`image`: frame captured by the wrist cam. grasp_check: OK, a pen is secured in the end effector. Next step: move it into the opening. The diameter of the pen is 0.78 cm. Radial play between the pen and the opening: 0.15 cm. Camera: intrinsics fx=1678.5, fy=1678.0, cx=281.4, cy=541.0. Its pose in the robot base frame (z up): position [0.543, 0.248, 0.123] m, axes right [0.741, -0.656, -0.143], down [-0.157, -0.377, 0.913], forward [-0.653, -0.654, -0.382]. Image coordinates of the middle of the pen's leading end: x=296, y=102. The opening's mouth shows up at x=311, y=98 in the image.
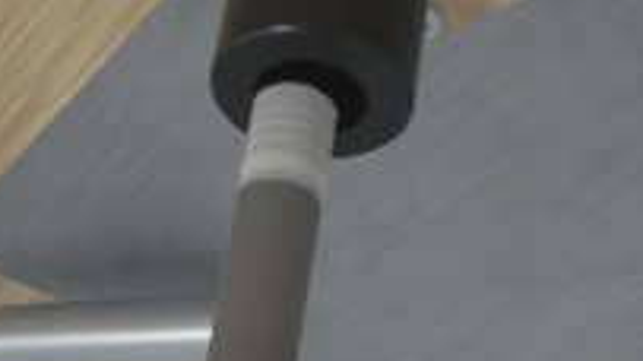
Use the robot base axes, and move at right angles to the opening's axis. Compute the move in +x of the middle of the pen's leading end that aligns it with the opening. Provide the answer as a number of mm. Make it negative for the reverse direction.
1.4
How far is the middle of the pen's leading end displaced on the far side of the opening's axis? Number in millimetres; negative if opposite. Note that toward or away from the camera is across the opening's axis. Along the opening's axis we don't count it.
0.7
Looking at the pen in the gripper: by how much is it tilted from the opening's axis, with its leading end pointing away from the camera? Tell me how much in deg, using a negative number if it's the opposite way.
0
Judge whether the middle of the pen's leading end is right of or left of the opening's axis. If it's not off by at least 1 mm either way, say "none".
Left
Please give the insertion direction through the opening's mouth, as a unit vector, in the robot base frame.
[0.00, 0.00, -1.00]
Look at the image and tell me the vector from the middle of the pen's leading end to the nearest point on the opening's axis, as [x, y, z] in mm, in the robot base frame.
[1.4, -0.4, 0.0]
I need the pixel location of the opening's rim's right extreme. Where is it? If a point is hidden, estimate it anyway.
x=368, y=108
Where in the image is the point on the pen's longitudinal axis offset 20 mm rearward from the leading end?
x=264, y=286
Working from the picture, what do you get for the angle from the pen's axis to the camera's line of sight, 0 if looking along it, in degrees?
53°
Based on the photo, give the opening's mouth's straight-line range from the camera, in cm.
16.0 cm
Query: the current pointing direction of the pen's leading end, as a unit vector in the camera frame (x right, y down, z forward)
[0.15, -0.91, 0.38]
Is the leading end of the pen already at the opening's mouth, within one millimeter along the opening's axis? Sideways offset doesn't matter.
Yes
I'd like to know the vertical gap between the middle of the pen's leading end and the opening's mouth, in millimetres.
0.2 mm
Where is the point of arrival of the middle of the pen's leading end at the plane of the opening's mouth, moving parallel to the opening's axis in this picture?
x=297, y=100
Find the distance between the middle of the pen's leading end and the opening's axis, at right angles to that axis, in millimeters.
1.4 mm
